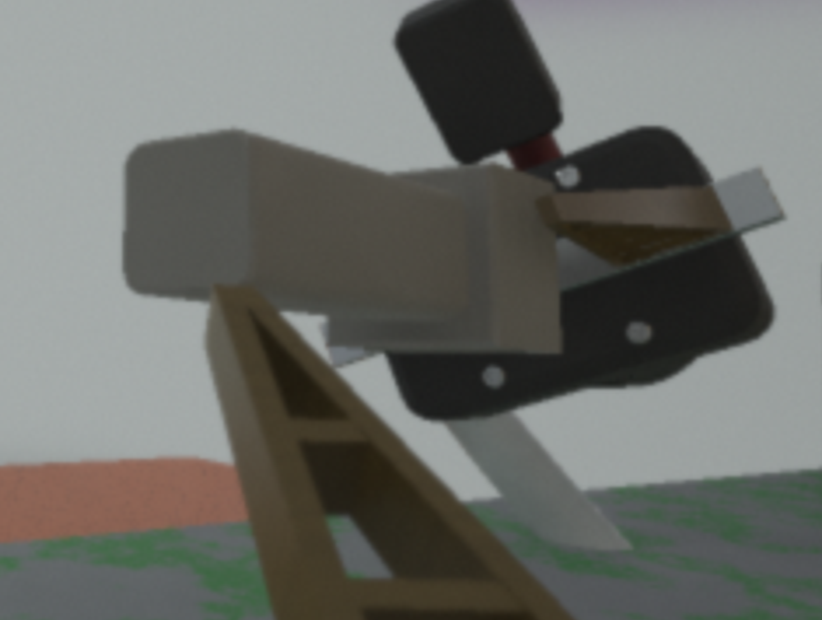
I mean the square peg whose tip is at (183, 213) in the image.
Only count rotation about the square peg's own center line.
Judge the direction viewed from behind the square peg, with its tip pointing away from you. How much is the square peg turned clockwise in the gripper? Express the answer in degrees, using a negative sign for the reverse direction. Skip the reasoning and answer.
-19
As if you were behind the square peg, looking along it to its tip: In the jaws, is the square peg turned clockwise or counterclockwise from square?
Counterclockwise
